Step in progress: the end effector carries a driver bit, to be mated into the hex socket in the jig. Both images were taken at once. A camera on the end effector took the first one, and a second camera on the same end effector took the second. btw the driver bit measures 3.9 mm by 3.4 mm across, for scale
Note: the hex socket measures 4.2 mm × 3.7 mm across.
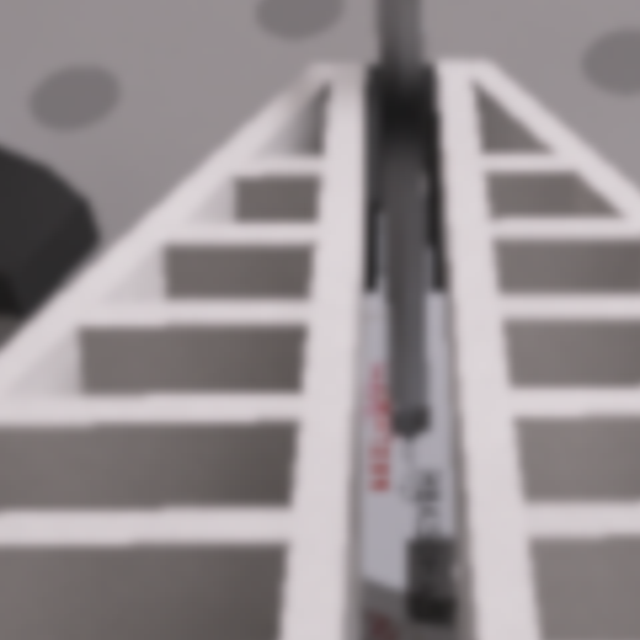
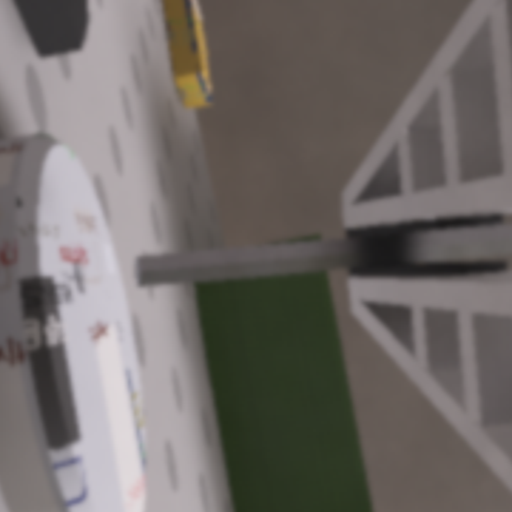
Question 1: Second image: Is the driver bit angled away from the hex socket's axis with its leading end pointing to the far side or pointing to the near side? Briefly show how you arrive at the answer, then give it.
If it were straight, the driver bit would be seen about 81° from end-on
It's seen about 93° from end-on
Its rear end leans 93 - 81 = 12° to the far side, so its leading end points to the near side
Answer: Near side
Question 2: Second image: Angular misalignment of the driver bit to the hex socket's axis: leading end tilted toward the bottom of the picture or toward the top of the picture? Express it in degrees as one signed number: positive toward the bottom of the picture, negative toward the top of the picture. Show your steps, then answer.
Leading end at [135, 271]
30 mm back along its center line: [400, 248]
If it were straight, that would be at [406, 220]
The difference has a component of 27.2 px toward the bottom of the picture
At about 9.05 px/mm, that's 27.2 / 9.05 = 3.0 mm
Its rear end leans asin(3.0 / 30) = 6° that way, so its leading end points toward the top of the picture
Answer: -6
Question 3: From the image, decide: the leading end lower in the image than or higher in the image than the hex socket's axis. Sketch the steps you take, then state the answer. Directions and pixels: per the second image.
Leading end at [135, 271], hex socket at [79, 275]
Gap along the axis ≈ 6.9 mm
Pushed straight in, it lands at [74, 283]
Its miss has a component of 7.3 px toward the bottom of the picture
Scale that way ≈ 9.02 px/mm
Offset = 7.3 / 9.02 = 0.8 mm
Answer: Lower
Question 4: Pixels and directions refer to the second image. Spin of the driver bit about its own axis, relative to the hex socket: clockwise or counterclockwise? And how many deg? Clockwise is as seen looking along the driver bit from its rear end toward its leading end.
Hard to tell from this view: probably between 23 deg clockwise and 13 deg counterclockwise. A closer look or another angle would help.
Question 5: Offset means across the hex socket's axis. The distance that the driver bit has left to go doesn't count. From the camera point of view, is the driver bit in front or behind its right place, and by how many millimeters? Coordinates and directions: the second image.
In front, 3.0 mm
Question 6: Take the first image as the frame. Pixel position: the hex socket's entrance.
[407, 420]
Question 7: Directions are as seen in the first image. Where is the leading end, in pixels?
[408, 397]
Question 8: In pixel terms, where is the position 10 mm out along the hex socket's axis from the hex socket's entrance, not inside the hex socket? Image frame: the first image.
[393, 347]
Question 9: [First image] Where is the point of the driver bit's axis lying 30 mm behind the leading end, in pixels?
[401, 94]
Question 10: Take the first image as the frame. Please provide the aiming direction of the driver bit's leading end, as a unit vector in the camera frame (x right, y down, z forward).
[0.01, 0.83, 0.55]
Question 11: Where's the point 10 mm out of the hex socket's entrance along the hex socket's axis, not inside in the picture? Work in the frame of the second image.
[166, 258]
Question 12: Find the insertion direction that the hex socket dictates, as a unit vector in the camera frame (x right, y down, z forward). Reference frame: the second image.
[-0.98, 0.19, 0.05]
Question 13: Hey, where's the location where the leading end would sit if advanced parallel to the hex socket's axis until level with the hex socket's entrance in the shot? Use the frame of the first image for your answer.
[417, 446]
